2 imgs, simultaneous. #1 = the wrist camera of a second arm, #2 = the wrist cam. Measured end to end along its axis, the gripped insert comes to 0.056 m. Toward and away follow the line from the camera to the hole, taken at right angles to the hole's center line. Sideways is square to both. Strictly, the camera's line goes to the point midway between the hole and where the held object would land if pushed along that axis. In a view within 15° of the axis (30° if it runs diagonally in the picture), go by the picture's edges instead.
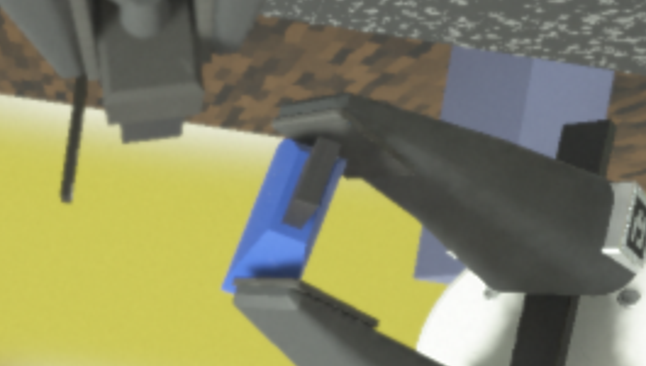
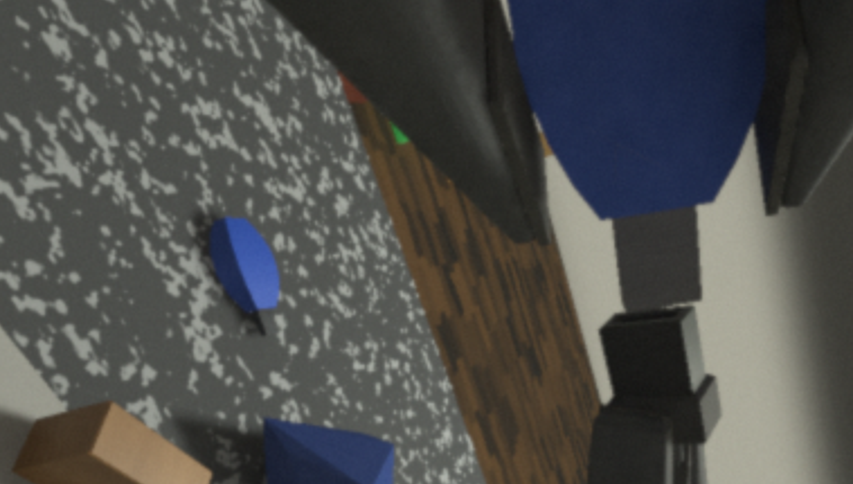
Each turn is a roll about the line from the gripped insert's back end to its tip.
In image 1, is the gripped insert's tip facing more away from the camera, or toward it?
Toward
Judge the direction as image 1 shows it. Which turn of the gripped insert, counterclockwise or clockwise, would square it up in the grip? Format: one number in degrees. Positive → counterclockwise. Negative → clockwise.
7
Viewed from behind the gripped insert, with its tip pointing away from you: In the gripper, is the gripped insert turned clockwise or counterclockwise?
Counterclockwise
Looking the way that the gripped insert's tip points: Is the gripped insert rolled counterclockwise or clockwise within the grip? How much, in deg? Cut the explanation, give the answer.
Counterclockwise, 7 degrees
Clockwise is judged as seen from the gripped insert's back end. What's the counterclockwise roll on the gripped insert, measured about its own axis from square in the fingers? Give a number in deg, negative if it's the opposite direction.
7
